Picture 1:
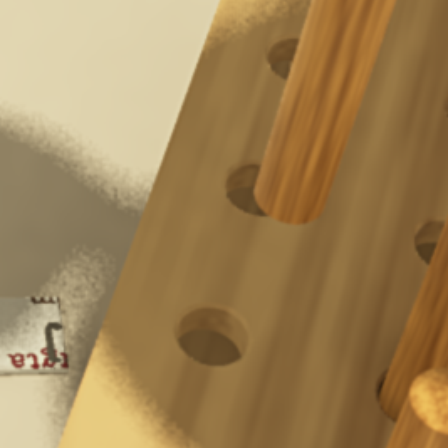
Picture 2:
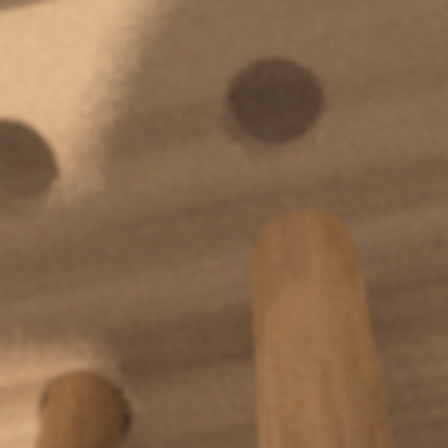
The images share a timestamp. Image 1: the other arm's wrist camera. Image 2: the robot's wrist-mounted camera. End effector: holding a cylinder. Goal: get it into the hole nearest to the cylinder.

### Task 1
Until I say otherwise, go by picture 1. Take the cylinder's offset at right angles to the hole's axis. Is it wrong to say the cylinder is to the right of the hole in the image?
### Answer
No

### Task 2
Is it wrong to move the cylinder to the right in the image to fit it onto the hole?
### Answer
Yes
